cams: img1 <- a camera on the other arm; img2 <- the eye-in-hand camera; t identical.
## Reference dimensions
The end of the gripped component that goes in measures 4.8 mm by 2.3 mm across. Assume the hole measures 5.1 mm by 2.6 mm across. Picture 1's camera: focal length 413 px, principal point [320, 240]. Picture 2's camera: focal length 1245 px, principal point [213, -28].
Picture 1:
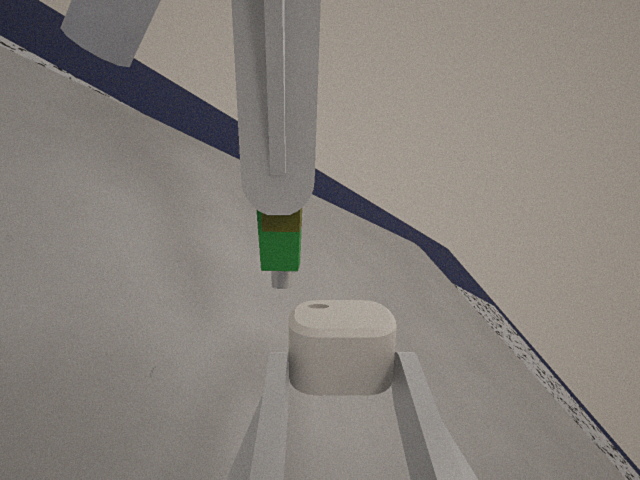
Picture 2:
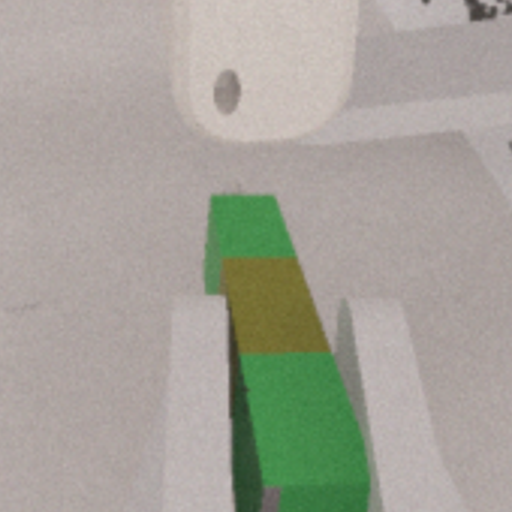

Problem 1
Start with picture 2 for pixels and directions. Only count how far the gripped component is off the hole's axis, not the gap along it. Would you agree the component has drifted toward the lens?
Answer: No
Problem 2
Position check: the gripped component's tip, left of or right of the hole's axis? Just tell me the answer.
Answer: Left
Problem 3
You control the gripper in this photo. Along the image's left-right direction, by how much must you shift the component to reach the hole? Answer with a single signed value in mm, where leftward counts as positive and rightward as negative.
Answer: -2.2 mm
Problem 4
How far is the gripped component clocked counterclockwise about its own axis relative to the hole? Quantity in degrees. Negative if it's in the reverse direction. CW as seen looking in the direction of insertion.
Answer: -3
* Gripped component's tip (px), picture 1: [281, 287]
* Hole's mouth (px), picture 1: [318, 306]
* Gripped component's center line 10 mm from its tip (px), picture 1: [280, 247]
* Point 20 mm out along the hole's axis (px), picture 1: [319, 226]
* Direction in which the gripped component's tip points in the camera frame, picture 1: [-0.01, 0.96, 0.28]
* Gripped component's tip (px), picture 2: [230, 200]
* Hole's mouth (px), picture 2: [227, 92]
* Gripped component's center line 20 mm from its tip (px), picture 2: [265, 347]
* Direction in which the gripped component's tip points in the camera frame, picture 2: [-0.13, -0.42, 0.90]
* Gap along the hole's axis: 4.9 mm
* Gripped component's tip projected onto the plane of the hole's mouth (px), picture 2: [223, 171]
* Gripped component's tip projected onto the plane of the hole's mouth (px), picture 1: [281, 306]
